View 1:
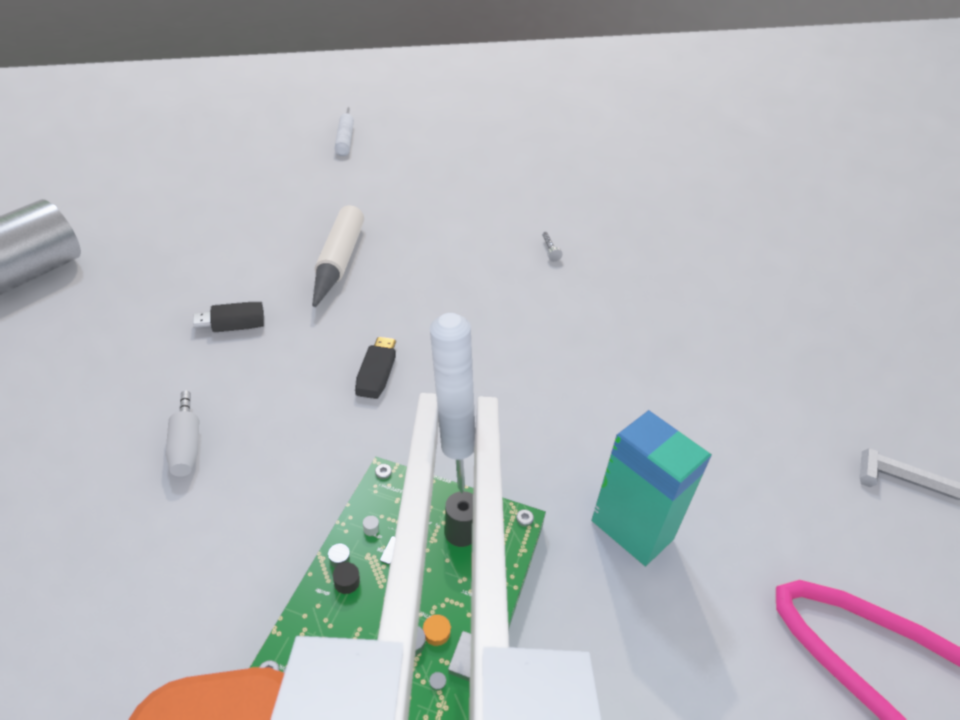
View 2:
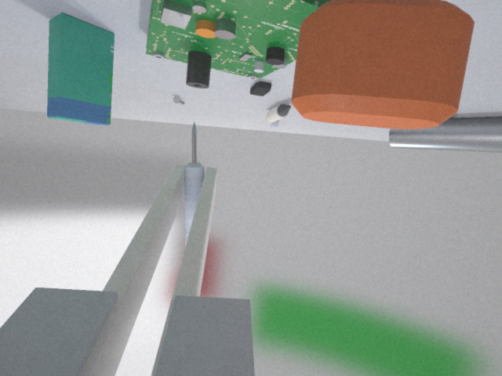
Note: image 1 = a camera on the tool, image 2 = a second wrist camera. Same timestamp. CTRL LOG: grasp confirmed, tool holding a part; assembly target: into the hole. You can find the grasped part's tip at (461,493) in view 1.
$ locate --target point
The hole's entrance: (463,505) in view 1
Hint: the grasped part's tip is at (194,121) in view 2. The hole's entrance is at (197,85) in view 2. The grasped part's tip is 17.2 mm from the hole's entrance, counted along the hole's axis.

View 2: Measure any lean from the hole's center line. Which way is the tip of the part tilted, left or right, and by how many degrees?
Left, 4.8 degrees
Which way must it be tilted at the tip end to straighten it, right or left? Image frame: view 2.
right
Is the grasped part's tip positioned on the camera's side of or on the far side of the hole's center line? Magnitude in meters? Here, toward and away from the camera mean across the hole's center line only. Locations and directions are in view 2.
0.008 m to the camera's side
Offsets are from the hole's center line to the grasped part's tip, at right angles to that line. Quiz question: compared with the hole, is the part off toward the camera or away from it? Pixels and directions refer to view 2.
Toward it
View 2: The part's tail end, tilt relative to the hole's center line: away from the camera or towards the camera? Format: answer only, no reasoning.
towards
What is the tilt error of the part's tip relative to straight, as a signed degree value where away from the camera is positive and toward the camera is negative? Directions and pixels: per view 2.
+1.6°
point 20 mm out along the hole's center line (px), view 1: (466,462)
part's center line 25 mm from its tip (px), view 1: (457,431)
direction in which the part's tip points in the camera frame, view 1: [0.03, 0.73, 0.69]
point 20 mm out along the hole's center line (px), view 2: (193,129)
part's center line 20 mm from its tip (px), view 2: (194,167)
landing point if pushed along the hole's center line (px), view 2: (197,81)
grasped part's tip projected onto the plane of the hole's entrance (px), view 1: (459,530)
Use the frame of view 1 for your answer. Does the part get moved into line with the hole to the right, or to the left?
right
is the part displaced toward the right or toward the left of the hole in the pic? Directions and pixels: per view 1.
toward the left
